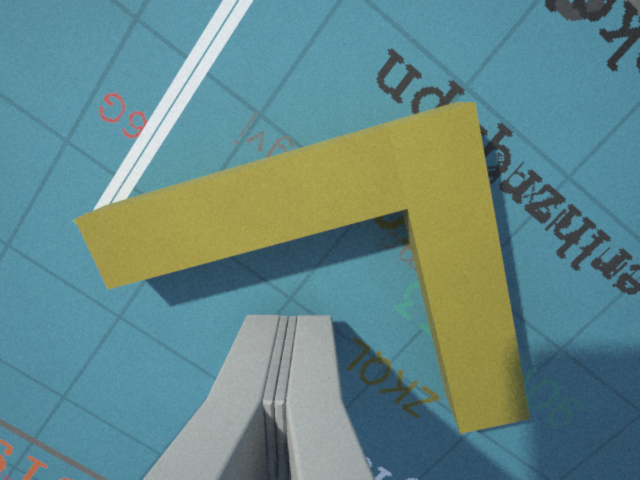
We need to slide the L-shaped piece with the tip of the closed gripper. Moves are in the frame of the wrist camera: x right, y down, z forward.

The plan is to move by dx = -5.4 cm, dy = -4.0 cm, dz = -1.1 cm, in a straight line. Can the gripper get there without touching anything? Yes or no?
No
